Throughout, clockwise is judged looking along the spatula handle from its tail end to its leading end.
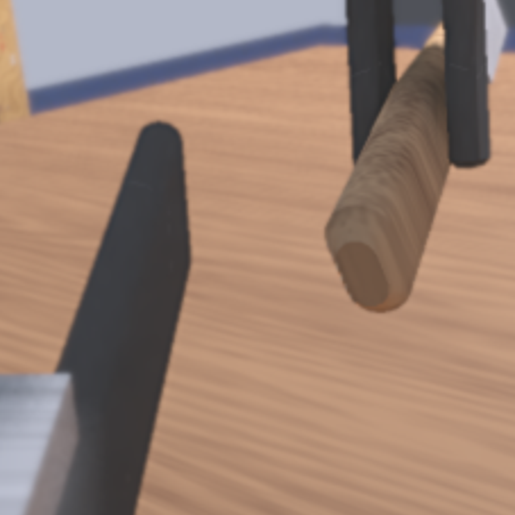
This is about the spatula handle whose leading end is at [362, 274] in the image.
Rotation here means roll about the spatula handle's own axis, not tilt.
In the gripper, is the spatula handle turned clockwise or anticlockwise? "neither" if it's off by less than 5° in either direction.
clockwise
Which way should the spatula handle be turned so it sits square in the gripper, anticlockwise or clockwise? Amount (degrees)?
anticlockwise, 15°
